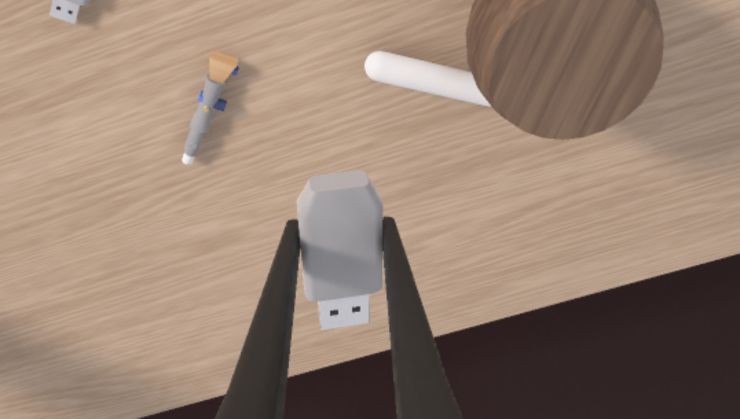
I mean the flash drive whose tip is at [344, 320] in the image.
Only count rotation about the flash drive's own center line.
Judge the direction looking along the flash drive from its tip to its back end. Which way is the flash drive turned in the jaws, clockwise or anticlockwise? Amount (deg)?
8.5° clockwise
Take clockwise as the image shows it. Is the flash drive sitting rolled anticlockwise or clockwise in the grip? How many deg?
8.5° anticlockwise
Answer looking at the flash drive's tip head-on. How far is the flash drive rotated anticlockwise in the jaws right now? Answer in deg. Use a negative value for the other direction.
-8.5
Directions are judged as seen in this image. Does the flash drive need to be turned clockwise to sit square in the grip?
yes
